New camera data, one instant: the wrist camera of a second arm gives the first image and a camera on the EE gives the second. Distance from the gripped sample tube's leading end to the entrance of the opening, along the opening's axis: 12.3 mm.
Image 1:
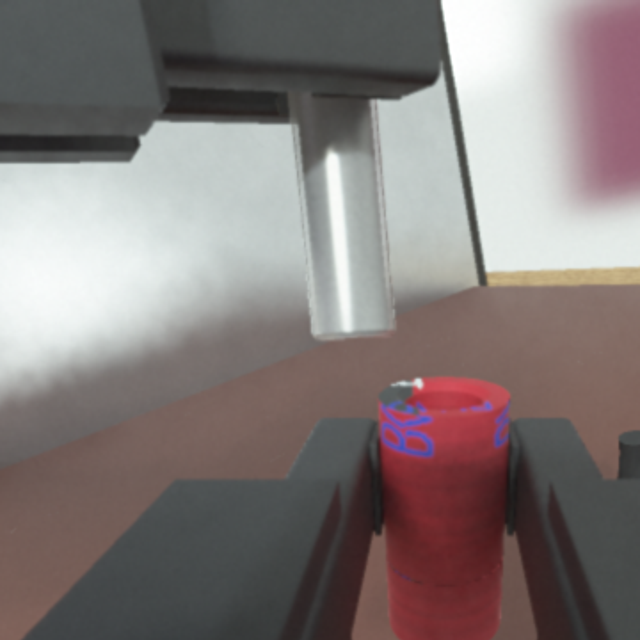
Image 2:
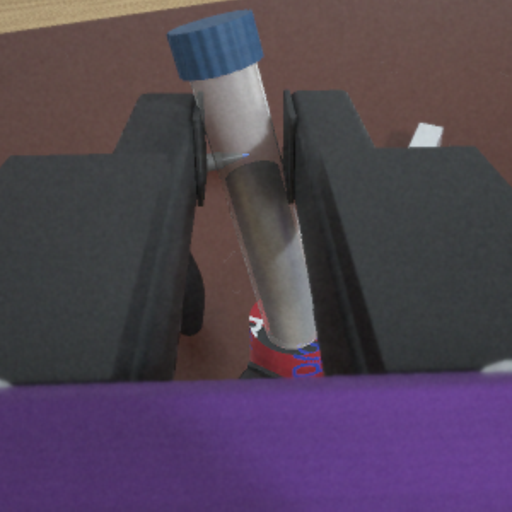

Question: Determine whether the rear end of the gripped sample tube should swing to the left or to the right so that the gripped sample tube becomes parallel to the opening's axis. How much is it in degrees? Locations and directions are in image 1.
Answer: 3 deg right

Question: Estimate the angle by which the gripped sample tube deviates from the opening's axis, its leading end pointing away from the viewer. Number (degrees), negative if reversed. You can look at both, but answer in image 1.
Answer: -13

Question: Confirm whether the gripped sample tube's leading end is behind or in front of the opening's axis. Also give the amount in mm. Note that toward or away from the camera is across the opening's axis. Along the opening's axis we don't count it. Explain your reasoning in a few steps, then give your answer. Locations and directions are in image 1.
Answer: Image 1: leading end at x=355, y=338, opening at x=444, y=394
Image 2: leading end at x=296, y=328, opening at x=294, y=318
Let g be the gap along the axis, d the offset away from image 1's camera, and s the offset to the right in image 1
s ≈ -15.6 mm
In image 1 it looks 9.6 mm out along the axis: 0.95 g + 0.3 d + 0.02 s = 9.6
In image 2 it looks 0.4 mm across the axis (right is positive): -0.94 d + 0.34 s = 0.4
Solving: g = 12.3 mm, d = -6.1 mm
Answer: 6.1 mm in front

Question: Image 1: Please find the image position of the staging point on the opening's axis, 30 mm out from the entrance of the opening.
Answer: x=443, y=227

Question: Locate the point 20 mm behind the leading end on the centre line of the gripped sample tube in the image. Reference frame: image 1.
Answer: x=344, y=216

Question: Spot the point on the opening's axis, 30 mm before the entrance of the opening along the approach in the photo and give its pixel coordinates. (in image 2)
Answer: x=295, y=224

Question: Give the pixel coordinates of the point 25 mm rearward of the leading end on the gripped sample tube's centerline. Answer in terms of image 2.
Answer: x=270, y=238

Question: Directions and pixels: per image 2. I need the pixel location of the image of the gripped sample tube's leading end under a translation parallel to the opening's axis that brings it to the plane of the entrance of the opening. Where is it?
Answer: x=295, y=368

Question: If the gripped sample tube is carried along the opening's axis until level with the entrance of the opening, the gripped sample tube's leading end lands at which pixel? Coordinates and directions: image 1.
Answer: x=359, y=407
